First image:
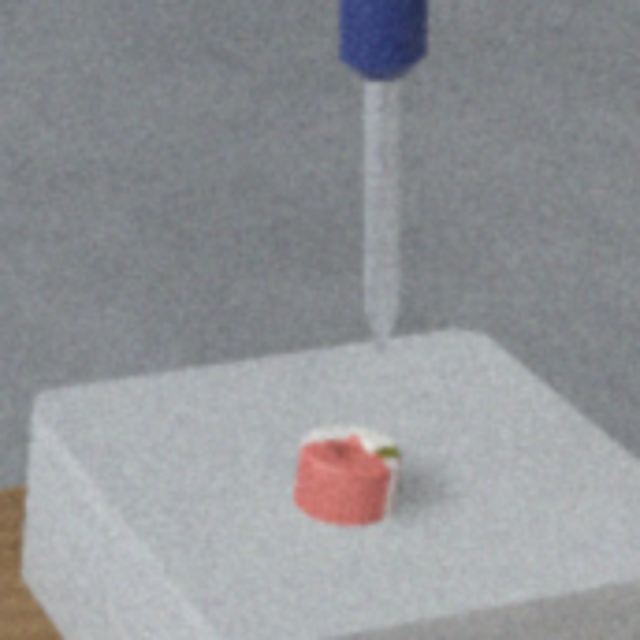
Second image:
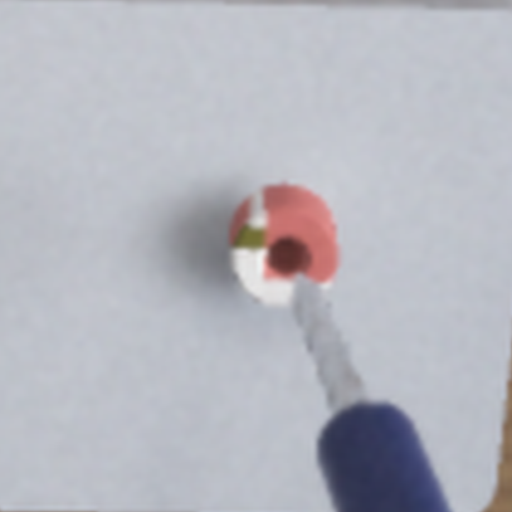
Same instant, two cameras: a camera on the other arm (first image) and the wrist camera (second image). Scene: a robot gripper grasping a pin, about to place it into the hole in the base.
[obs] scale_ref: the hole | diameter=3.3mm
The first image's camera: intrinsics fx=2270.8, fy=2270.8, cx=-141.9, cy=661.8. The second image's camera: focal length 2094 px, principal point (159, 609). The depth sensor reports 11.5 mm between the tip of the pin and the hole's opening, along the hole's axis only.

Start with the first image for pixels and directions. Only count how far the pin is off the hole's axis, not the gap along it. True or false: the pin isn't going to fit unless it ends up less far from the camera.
False
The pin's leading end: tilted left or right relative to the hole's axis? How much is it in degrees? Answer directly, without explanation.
8° right
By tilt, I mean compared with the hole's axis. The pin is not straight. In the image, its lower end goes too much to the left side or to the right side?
right
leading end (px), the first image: (382, 352)
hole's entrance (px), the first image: (351, 447)
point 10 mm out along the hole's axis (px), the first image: (366, 351)
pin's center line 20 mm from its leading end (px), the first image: (382, 139)
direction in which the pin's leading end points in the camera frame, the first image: [0.13, 0.82, 0.56]
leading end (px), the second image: (299, 275)
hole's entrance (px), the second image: (285, 259)
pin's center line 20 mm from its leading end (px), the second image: (346, 394)
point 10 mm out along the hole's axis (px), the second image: (289, 305)
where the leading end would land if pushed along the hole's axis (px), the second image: (293, 223)
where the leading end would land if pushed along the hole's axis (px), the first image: (363, 465)
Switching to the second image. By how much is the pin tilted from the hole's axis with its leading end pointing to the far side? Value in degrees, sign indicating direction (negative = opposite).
-4
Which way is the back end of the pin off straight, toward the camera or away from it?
Away from the camera, by 4°.
